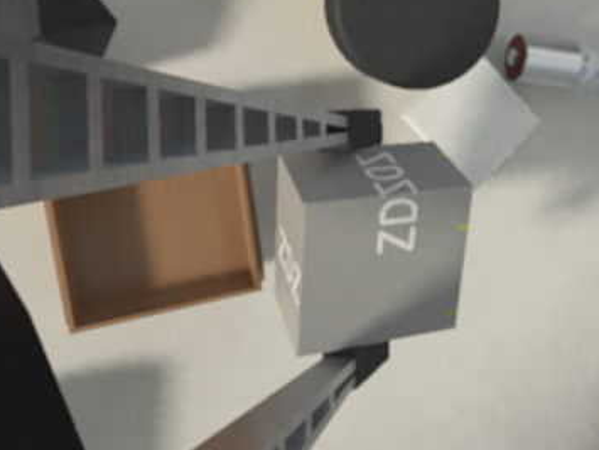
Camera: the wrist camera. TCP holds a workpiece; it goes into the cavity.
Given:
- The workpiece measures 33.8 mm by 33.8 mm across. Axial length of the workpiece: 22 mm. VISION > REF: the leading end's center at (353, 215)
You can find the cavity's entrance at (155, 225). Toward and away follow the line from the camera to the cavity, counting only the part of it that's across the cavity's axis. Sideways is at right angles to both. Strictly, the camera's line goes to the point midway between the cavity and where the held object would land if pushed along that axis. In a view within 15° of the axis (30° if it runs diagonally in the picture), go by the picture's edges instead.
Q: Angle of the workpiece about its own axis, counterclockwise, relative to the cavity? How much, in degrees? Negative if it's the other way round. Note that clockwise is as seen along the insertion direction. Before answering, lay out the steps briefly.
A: Across its leading end, its midline runs from (276, 224) to (425, 207)
Matched to the cavity, that would run from (276, 232) to (425, 200)
So it's rolled about 7° clockwise
Answer: -7
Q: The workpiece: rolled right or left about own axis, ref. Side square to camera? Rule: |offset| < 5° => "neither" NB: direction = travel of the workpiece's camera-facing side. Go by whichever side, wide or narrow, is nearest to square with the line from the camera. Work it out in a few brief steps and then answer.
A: Across its leading end, its midline runs from (276, 224) to (425, 207)
Square to the camera, that would run from (284, 256) to (420, 176)
So it's rolled about 29° right
Answer: Right
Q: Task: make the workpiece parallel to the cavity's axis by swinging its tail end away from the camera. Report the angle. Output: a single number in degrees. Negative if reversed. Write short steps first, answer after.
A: Leading end at (353, 215)
20 mm back along its center line: (382, 265)
If it were straight, that would be at (377, 242)
The difference has a component of 24.2 px away from the camera
At about 4.75 px/mm, that's 24.2 / 4.75 = 5.1 mm
Its tail end leans asin(5.1 / 20) = 15° that way, so its leading end points toward the camera
Answer: -15
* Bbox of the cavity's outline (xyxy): [43, 125, 256, 328]
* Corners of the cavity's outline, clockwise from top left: (43, 155), (233, 125), (256, 287), (74, 328)
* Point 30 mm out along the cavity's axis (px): (155, 268)
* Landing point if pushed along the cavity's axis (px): (338, 198)
